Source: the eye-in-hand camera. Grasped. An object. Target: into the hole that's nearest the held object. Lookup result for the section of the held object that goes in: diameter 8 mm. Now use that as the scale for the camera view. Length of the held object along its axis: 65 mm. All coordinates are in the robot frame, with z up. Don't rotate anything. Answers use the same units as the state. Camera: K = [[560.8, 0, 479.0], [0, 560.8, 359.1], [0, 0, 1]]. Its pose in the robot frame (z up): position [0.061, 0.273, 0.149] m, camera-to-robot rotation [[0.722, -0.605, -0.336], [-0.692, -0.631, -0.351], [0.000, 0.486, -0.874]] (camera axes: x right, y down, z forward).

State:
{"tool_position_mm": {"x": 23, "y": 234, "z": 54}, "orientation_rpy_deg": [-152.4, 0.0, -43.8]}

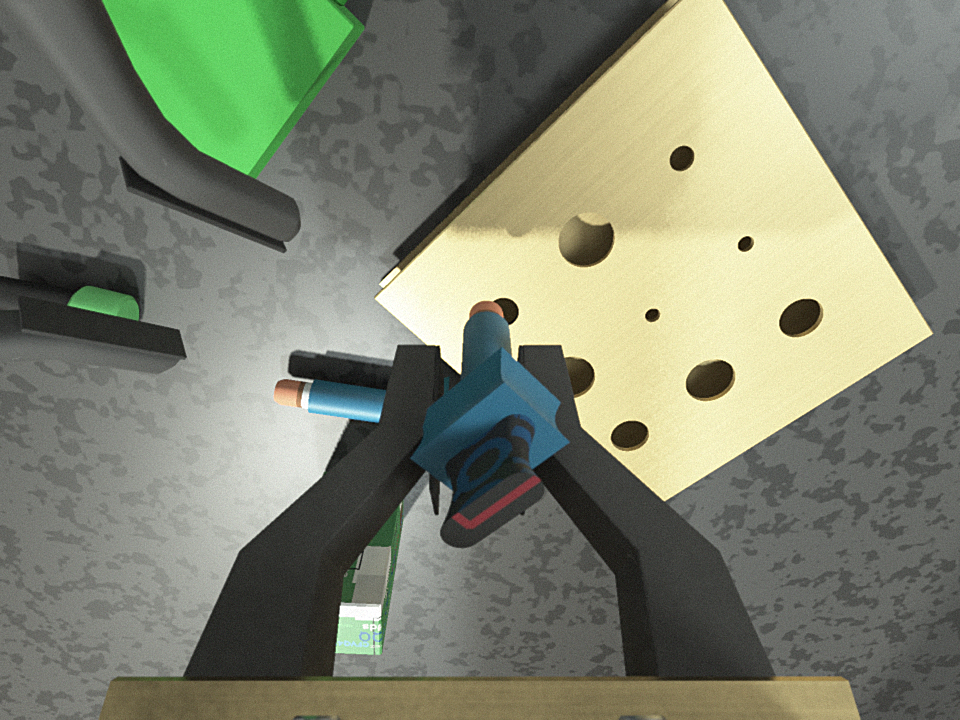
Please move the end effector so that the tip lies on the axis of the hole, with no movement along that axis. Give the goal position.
{"x": 21, "y": 224, "z": 54}
